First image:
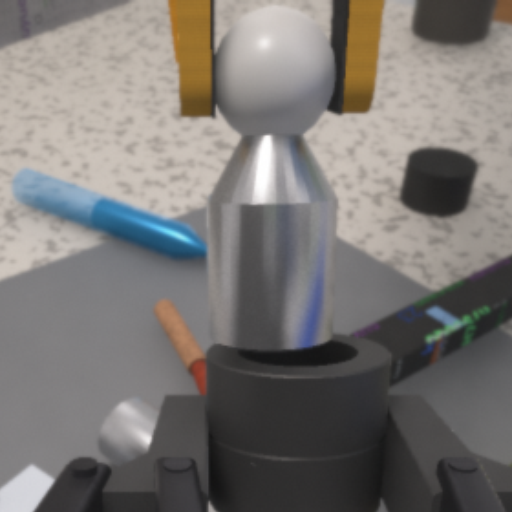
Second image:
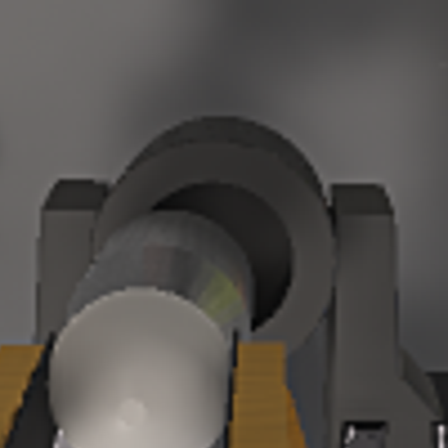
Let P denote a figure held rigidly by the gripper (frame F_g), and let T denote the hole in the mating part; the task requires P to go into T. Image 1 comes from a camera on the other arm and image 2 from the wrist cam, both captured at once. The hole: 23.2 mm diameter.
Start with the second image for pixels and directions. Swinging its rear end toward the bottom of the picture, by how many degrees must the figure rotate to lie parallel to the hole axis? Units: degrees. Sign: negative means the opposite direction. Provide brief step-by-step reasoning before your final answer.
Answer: Leading end at x=172, y=290
50 mm back along its center line: x=136, y=400
If it were straight, that would be at x=138, y=397
The difference has a component of 3.0 px toward the bottom of the picture
At about 9.09 px/mm, that's 3.0 / 9.09 = 0.3 mm
Its rear end leans asin(0.3 / 50) = 0° that way
So: 0
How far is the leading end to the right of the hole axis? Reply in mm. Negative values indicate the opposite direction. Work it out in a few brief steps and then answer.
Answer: Leading end at x=172, y=290, hole at x=212, y=262
Gap along the axis ≈ 3.5 mm
Pushed straight in, it lands at x=173, y=284
Its miss has a component of 39.4 px left
Scale that way ≈ 7.01 px/mm
Offset = 39.4 / 7.01 = 5.6 mm
So: -5.6
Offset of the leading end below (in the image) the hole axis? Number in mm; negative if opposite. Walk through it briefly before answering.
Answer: Leading end at x=172, y=290, hole at x=212, y=262
Gap along the axis ≈ 3.5 mm
Pushed straight in, it lands at x=173, y=284
Its miss has a component of 21.4 px toward the bottom of the picture
Scale that way ≈ 6.88 px/mm
Offset = 21.4 / 6.88 = 3.1 mm
So: 3.1
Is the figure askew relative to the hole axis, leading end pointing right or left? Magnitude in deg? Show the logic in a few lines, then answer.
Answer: Leading end at x=172, y=290
50 mm back along its center line: x=136, y=400
If it were straight, that would be at x=138, y=397
The difference has a component of 2.6 px left
At about 9.45 px/mm, that's 2.6 / 9.45 = 0.3 mm
Its rear end leans asin(0.3 / 50) = 0° that way
So: 0°
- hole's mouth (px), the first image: x=297, y=350
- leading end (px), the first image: x=270, y=337
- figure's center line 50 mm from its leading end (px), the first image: x=273, y=37
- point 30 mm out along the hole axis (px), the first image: x=301, y=187
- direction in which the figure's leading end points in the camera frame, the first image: [0.02, 0.93, 0.36]
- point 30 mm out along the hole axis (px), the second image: x=202, y=313
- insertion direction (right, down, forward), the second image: [-0.06, -0.18, 0.98]
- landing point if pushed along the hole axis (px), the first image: x=270, y=355
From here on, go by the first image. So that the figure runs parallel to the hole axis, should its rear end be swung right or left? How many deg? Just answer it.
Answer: 0°
